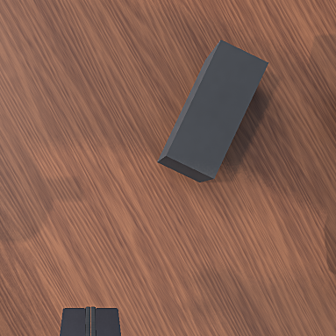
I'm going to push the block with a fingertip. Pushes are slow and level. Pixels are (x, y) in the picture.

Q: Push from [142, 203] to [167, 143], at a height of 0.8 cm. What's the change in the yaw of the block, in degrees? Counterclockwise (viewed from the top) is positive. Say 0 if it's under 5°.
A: -7
